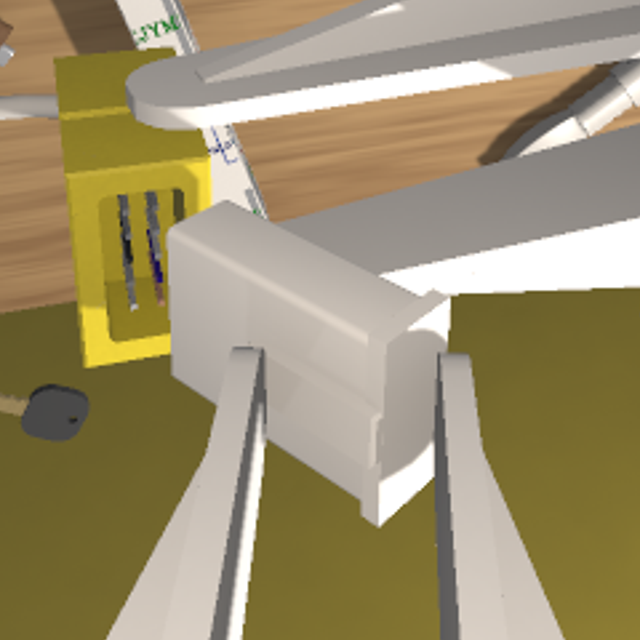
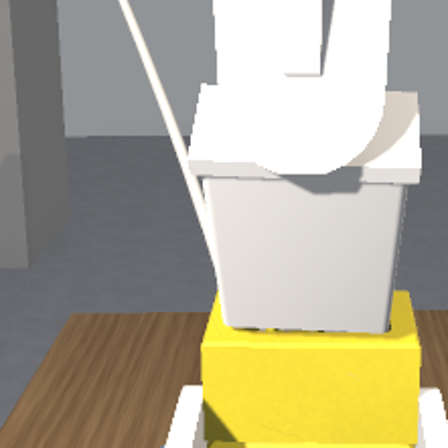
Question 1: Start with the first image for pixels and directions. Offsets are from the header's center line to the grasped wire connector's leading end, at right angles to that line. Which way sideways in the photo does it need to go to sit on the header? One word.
left
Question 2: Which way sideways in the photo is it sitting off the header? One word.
right
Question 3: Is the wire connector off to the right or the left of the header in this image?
The right
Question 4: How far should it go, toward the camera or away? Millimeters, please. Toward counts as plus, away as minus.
+1.1 mm
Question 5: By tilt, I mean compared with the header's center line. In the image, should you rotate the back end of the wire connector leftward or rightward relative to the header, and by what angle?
Leftward, 33°
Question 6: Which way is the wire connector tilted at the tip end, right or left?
Left
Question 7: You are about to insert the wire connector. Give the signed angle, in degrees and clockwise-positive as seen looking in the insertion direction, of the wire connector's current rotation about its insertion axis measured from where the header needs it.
+2°
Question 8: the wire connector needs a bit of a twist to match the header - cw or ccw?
ccw
